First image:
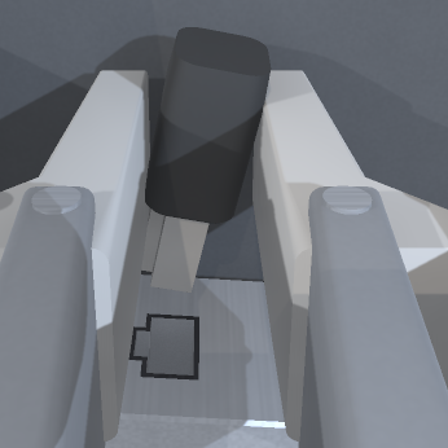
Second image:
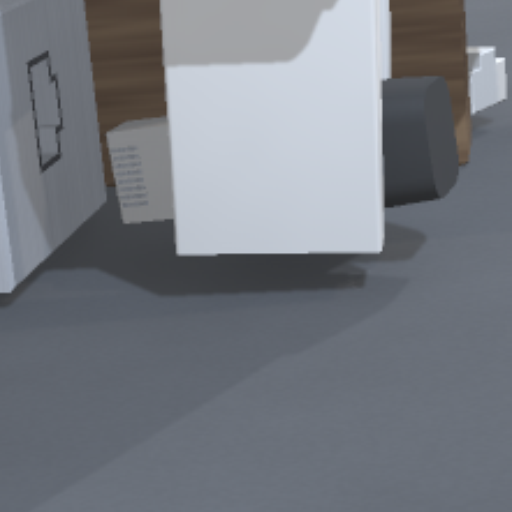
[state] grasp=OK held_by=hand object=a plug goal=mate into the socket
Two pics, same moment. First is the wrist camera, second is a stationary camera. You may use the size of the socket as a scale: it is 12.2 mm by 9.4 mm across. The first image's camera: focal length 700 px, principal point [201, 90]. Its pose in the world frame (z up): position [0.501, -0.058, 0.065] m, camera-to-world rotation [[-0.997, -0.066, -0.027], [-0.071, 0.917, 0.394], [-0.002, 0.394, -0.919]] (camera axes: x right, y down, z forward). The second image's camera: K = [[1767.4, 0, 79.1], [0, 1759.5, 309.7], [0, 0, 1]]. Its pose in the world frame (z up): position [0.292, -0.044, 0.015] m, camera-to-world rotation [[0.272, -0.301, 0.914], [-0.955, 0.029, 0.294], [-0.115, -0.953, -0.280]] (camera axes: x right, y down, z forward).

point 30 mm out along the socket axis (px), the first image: [182, 183]
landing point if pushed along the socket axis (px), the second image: [54, 176]
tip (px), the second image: [123, 172]
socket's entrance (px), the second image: [44, 111]
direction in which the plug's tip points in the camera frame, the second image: [-0.90, 0.07, 0.43]
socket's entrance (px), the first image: [171, 345]
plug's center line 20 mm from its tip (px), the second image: [275, 155]
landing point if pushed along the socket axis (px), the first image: [169, 308]
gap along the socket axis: 9 mm
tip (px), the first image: [172, 265]
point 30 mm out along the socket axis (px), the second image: [282, 95]
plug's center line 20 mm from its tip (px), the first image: [195, 167]
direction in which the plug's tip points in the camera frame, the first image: [-0.20, 0.86, 0.46]
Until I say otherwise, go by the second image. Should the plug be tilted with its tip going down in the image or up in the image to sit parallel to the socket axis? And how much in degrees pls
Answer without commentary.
3 degrees up
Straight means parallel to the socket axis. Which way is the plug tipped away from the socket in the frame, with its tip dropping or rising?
dropping
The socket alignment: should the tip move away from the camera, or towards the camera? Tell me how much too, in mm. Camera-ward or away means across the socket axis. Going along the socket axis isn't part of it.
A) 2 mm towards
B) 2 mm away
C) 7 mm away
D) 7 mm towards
A
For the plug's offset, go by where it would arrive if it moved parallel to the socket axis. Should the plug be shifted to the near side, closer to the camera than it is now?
Yes
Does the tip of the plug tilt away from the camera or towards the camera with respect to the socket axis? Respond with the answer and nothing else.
away
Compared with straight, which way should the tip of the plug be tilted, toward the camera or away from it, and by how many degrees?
Toward the camera, 8°
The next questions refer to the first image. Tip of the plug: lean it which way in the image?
Right
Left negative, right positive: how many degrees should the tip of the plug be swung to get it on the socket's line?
7°
